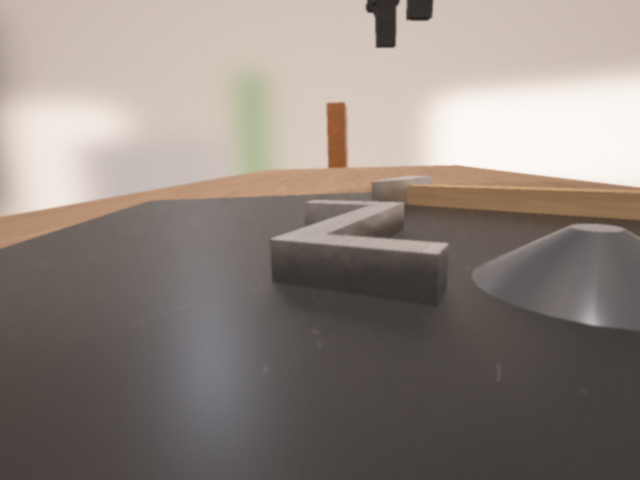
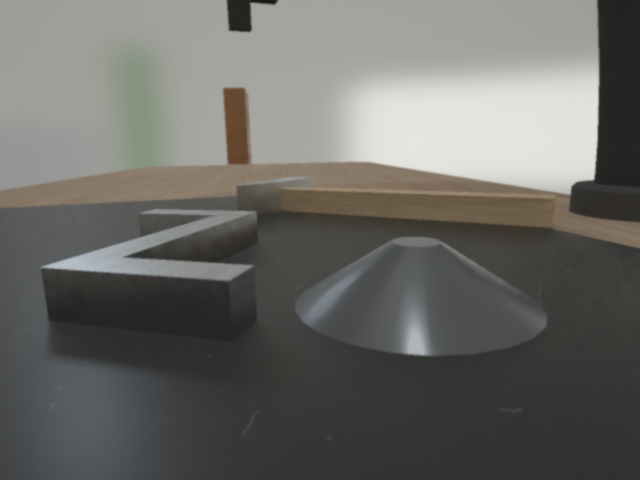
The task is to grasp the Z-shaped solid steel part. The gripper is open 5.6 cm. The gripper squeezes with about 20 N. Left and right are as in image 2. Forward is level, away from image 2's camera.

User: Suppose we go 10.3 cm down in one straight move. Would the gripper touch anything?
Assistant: No.
